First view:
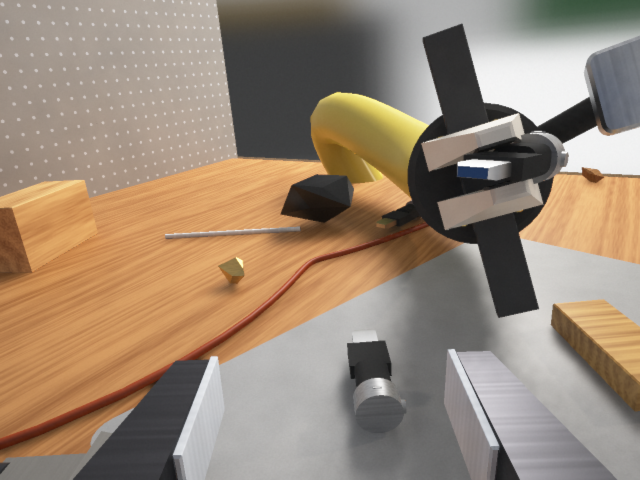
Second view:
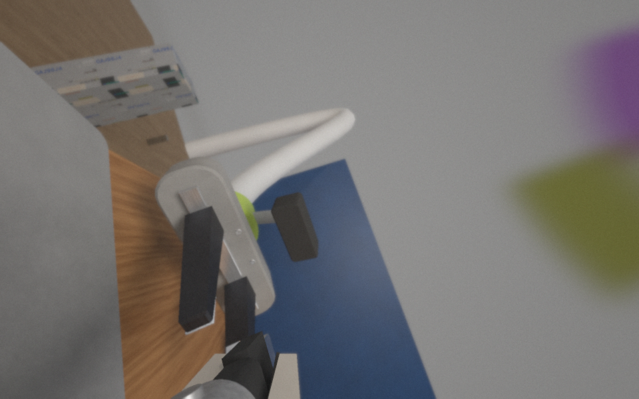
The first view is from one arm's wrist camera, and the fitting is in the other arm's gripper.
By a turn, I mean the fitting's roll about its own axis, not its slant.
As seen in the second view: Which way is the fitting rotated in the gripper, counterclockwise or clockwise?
Counterclockwise
